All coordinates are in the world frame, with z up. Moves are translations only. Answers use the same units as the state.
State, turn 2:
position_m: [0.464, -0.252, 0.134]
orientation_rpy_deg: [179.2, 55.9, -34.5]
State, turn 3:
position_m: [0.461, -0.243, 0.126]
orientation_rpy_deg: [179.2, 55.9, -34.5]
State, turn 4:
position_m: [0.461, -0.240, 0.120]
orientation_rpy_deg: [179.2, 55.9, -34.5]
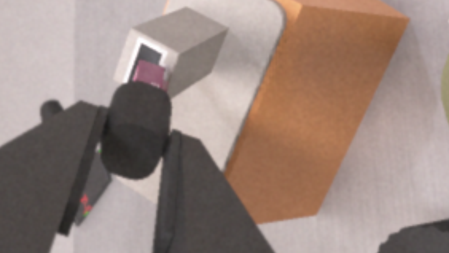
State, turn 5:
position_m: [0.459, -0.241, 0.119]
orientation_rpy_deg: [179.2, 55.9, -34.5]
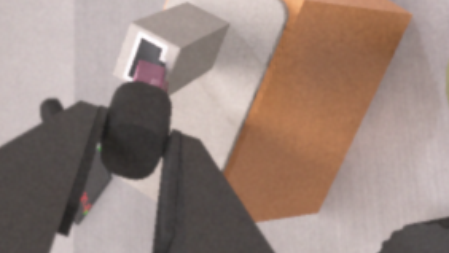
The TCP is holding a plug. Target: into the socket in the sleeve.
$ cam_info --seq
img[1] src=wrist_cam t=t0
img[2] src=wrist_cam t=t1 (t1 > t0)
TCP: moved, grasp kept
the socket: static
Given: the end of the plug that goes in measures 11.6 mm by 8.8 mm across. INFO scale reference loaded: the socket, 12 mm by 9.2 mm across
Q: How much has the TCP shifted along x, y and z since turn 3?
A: [-0.002, 0.002, -0.007]
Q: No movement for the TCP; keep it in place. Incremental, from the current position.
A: [0.000, 0.000, 0.000]
